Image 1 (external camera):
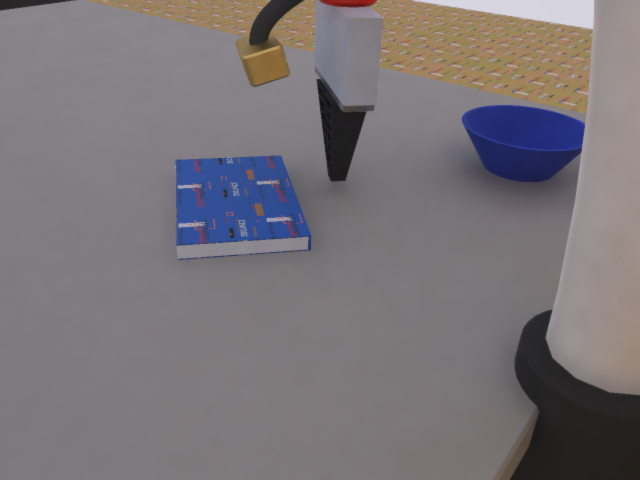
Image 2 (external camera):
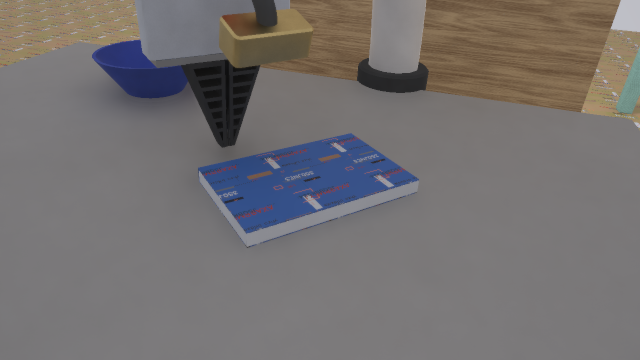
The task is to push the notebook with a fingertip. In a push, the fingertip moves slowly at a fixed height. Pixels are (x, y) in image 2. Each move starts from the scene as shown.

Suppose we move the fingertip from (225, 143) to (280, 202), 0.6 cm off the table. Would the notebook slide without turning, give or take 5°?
No.

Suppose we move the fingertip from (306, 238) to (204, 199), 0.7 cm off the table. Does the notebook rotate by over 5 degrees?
Yes

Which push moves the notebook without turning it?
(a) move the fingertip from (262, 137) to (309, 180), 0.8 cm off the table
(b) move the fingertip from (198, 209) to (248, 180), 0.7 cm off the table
(a)
